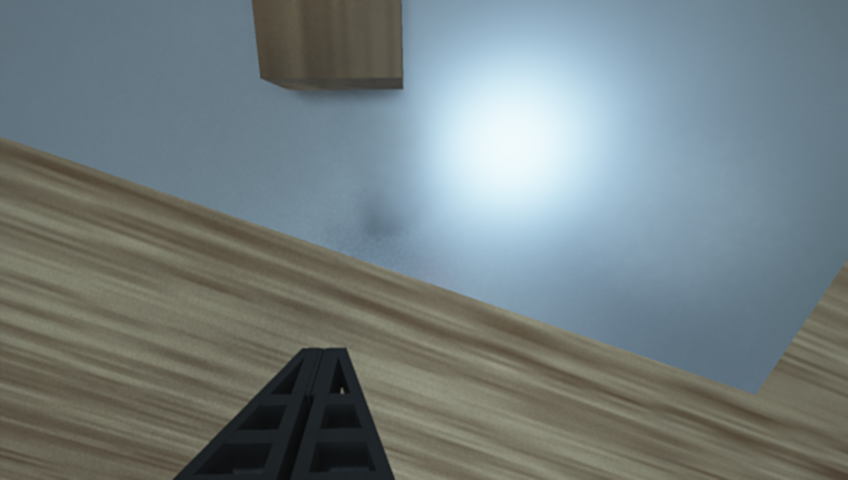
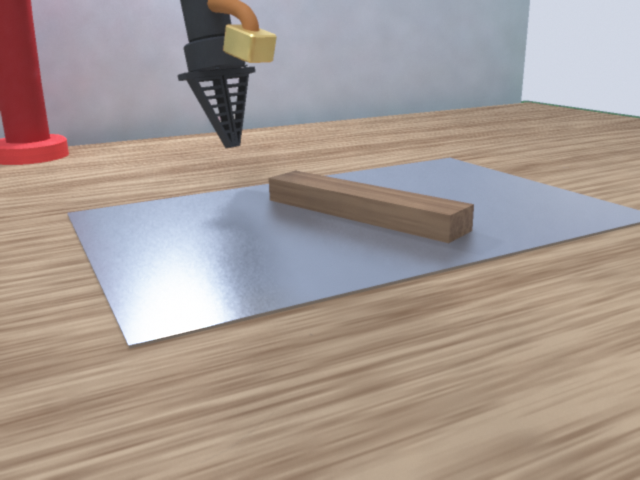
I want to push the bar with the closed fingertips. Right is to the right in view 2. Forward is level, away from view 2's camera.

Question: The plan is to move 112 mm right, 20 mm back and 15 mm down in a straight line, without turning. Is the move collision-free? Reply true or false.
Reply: true
